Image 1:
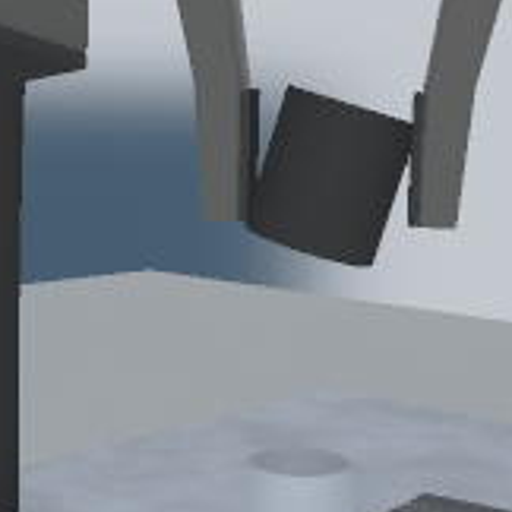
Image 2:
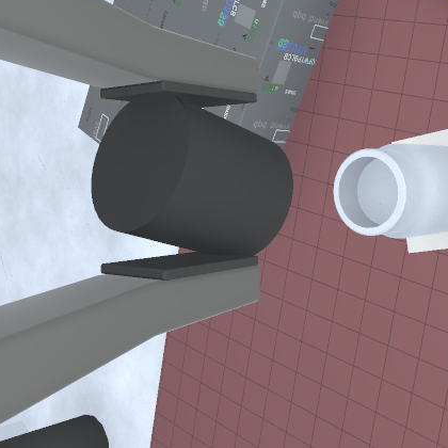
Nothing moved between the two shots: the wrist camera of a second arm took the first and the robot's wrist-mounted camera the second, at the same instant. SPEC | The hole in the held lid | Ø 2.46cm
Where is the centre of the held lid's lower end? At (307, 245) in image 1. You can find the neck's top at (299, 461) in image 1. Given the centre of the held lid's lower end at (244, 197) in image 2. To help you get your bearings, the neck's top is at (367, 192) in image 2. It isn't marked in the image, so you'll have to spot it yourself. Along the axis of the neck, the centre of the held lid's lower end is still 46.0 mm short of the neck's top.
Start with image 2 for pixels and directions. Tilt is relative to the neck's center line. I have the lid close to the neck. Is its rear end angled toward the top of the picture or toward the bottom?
Top
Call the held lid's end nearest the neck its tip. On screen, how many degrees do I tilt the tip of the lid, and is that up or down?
16°, up
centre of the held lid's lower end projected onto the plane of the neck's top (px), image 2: (361, 192)
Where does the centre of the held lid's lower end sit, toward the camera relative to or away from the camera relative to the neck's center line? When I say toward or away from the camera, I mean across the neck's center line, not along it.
away
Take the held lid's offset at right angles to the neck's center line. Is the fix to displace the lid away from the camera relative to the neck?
No
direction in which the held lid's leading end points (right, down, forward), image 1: [-0.29, 0.93, 0.22]
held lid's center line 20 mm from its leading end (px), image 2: (177, 173)
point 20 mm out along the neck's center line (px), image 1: (303, 370)
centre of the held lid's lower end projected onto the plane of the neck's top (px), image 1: (300, 458)
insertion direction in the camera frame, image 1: [-0.02, 0.98, 0.20]
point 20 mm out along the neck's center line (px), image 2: (323, 194)
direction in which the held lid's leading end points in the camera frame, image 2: [0.59, 0.28, 0.75]
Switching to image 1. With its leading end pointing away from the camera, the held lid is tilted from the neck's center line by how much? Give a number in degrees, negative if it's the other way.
1
